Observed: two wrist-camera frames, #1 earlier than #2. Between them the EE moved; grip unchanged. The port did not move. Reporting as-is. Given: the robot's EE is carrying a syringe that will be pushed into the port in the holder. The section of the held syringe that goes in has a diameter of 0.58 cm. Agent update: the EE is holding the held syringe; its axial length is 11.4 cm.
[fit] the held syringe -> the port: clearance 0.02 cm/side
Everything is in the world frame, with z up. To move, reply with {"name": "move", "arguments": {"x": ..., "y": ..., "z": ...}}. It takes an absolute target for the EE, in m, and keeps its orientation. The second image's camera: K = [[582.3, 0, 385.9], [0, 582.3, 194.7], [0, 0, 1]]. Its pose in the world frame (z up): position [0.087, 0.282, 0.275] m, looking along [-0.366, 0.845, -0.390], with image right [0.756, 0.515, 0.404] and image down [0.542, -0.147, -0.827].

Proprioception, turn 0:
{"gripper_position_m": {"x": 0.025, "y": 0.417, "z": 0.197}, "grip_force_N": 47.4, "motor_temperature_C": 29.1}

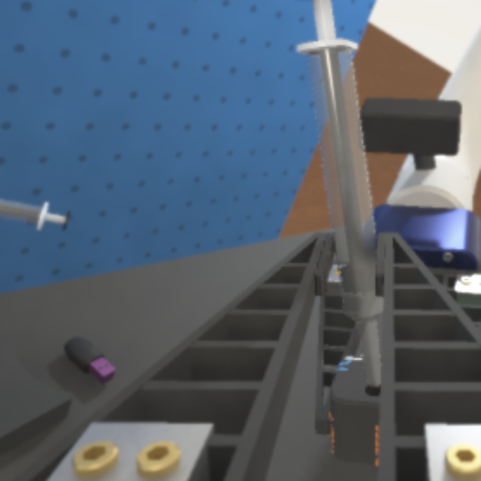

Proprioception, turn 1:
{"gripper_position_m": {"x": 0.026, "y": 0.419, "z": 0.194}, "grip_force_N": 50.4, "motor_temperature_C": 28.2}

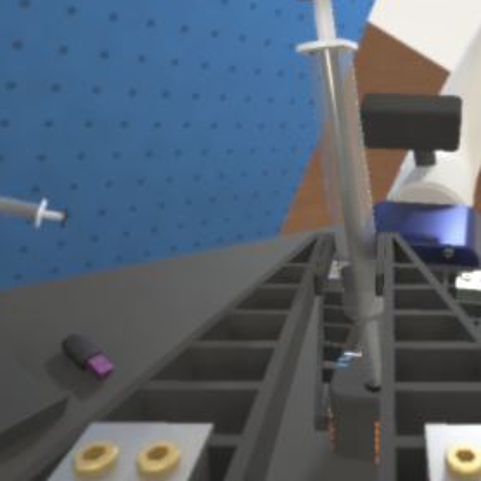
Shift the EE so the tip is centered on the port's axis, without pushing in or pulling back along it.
{"name": "move", "arguments": {"x": 0.023, "y": 0.422, "z": 0.194}}
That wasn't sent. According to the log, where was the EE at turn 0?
{"x": 0.025, "y": 0.417, "z": 0.197}
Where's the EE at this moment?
{"x": 0.026, "y": 0.419, "z": 0.194}
